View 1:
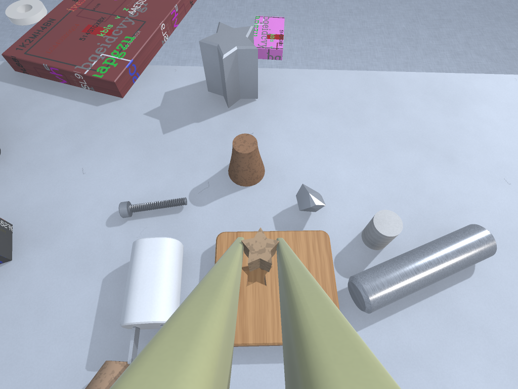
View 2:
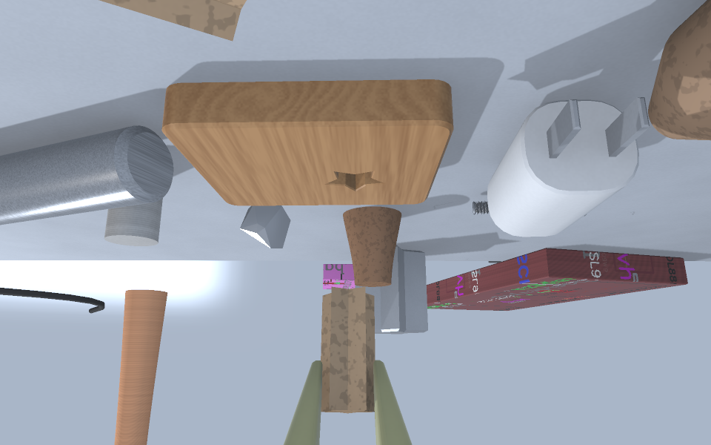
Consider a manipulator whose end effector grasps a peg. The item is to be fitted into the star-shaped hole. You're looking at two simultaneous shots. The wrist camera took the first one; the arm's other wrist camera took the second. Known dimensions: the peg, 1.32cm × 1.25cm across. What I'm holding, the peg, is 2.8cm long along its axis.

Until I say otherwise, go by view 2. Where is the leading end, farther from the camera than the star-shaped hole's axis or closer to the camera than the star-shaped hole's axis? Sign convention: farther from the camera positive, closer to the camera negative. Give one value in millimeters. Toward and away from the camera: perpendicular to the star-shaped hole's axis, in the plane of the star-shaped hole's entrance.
-2

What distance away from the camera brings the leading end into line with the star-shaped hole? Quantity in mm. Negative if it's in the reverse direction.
2

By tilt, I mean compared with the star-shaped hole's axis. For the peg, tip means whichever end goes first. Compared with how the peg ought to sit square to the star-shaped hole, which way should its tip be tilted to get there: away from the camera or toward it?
Toward it

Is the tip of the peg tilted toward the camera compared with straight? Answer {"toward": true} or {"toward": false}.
{"toward": false}
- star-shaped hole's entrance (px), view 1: x=256, y=272
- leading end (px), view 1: x=259, y=258
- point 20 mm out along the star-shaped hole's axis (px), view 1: x=255, y=260
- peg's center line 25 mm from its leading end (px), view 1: x=260, y=248
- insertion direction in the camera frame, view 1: [-0.01, 0.49, 0.87]
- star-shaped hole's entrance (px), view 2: x=355, y=180
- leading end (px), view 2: x=348, y=293
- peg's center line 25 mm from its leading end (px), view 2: x=347, y=398
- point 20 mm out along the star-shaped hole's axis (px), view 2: x=355, y=253
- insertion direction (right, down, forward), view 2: [0.00, -0.97, 0.26]
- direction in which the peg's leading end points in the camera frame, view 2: [0.00, -0.91, 0.41]
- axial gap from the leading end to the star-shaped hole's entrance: 31 mm
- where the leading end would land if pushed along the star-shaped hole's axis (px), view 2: x=348, y=177
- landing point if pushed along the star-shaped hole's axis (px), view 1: x=259, y=276

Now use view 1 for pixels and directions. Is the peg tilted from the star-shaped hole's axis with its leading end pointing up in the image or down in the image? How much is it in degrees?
up, 9.3°

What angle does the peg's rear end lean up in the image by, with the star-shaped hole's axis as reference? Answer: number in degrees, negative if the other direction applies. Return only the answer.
-9.3
